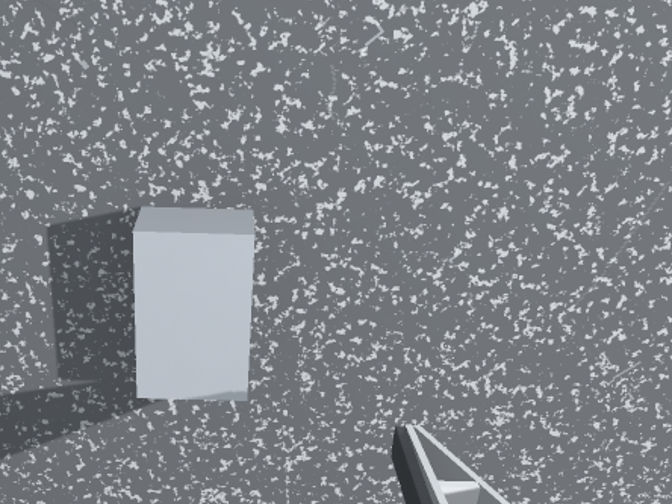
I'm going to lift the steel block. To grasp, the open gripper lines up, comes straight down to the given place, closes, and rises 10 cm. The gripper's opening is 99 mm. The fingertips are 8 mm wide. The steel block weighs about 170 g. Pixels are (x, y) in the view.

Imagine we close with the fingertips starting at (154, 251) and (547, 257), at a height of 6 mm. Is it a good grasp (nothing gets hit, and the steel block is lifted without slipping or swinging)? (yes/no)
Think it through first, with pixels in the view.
Way in: a finger hits the steel block at (142, 281).
Answer: no
